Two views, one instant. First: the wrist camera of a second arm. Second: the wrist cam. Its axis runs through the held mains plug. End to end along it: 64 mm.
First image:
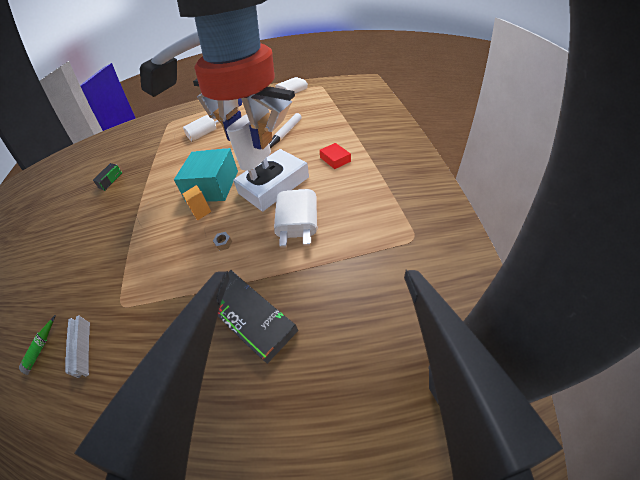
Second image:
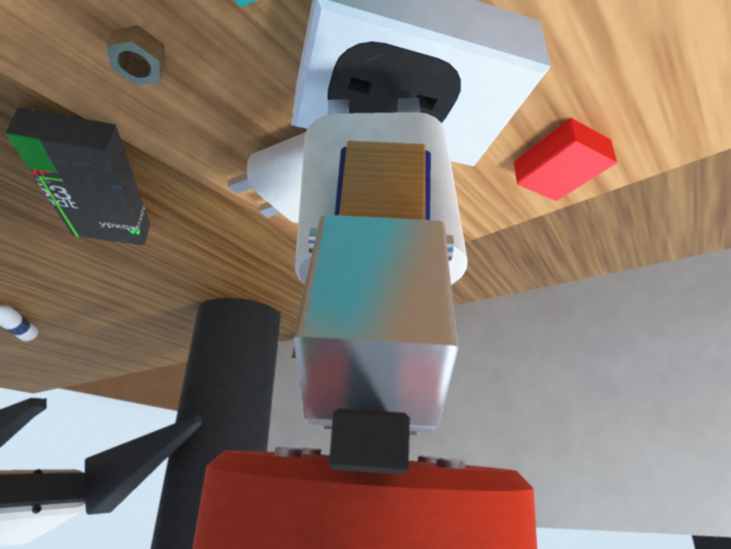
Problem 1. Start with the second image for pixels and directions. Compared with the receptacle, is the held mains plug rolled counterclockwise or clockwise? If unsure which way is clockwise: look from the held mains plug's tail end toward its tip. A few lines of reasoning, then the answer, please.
Across its tip, its midline runs from [328, 104] to [417, 102]
Matched to the receptacle, that would run from [329, 92] to [414, 113]
So it's rolled about 17° counterclockwise
Final answer: Counterclockwise
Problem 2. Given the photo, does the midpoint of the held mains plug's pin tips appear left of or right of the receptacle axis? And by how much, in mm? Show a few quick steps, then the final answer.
Tip at [373, 103], receptacle at [393, 94]
Gap along the axis ≈ 4.4 mm
Pushed straight in, it lands at [373, 93]
Its miss has a component of 19.9 px left
Scale that way ≈ 3.12 px/mm
Offset = 19.9 / 3.12 = 6.4 mm
Final answer: Left, 6.4 mm
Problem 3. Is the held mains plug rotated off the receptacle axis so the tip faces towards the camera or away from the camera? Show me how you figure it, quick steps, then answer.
Tip at [373, 103]
10 mm back along its center line: [374, 124]
If it were straight, that would be at [372, 127]
The difference has a component of 2.5 px towards the camera
At about 2.43 px/mm, that's 2.5 / 2.43 = 1.0 mm
Its tail end leans asin(1.0 / 10) = 6° that way, so its tip points away from the camera
Final answer: Away
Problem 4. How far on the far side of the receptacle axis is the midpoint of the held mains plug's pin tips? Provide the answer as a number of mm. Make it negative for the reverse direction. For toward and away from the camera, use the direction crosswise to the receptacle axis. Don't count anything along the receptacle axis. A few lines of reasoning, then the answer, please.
The second image: tip at [373, 103], receptacle at [393, 94]
The first image: tip at [260, 172], receptacle at [264, 172]
Let g be the gap along the axis, d the offset away from the second image's camera, and s the offset to the right in the second image
s ≈ -6.4 mm
In the second image it looks 2.5 mm out along the axis: 0.67 g + 0.75 d + 0.02 s = 2.5
In the first image it looks 0.8 mm out along the axis: 0.8 g - 0.4 d + 0.45 s = 0.8
Solving: g = 4.4 mm, d = -0.4 mm
Final answer: -0.4
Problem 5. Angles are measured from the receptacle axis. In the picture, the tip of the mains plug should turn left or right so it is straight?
right
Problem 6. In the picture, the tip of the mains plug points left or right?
left
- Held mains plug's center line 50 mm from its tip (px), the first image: [247, 133]
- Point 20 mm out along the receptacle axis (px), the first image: [260, 158]
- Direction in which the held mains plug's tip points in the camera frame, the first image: [0.15, 0.66, 0.73]
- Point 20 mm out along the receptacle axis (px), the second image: [393, 141]
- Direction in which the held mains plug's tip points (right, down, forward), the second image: [-0.02, -0.84, 0.54]
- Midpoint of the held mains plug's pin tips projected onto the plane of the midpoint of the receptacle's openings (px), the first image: [261, 176]
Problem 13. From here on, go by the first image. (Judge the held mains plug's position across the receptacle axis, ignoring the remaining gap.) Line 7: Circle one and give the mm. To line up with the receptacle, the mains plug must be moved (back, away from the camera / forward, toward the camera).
Back, away from the camera, 4.4 mm
